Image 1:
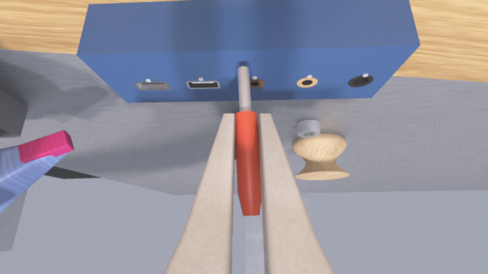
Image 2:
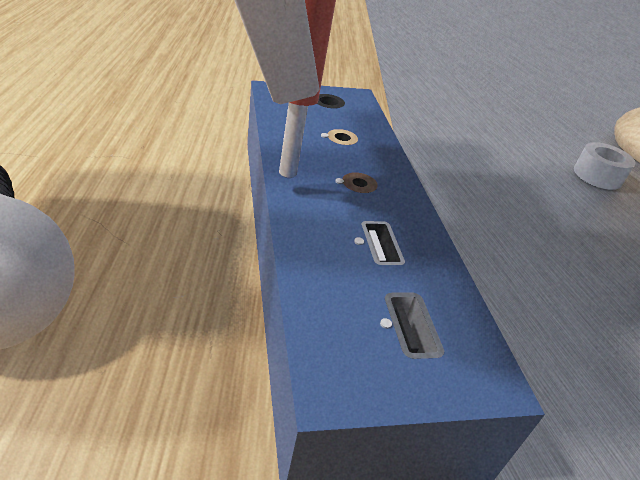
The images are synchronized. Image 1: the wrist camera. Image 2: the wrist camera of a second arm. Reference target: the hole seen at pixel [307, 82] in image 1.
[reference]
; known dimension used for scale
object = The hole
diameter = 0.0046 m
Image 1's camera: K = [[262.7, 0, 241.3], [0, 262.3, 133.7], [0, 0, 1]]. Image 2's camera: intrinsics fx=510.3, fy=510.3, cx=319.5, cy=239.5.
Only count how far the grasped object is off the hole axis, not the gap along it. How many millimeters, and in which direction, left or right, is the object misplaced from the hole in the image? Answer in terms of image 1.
24.0 mm, left

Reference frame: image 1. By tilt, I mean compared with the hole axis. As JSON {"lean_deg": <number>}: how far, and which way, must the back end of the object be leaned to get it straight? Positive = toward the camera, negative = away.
{"lean_deg": 2}

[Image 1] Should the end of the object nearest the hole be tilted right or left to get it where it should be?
right

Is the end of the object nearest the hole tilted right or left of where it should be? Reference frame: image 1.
left

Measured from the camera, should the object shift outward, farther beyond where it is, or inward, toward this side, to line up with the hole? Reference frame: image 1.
Outward

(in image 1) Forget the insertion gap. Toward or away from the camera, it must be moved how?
Away from the camera

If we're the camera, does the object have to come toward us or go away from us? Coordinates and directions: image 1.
away from us
